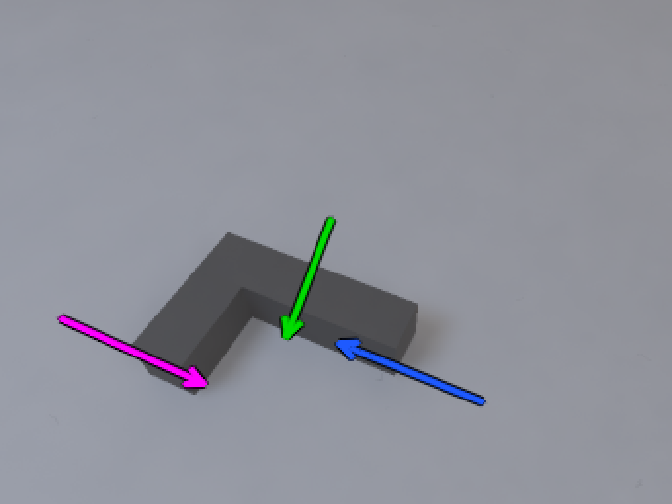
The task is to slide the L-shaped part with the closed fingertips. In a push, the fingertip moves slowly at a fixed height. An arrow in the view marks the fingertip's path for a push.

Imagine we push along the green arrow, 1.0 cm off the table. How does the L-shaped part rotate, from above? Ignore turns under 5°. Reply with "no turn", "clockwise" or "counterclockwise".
clockwise
